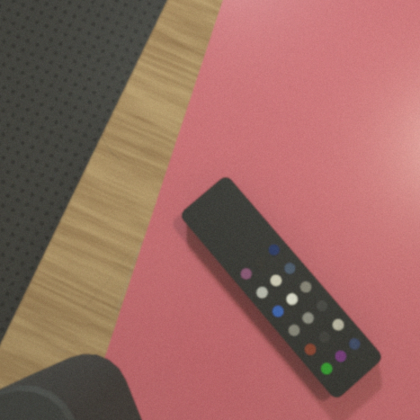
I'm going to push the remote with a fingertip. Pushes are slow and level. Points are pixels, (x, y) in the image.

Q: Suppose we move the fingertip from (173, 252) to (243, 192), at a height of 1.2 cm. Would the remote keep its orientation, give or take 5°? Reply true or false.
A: false
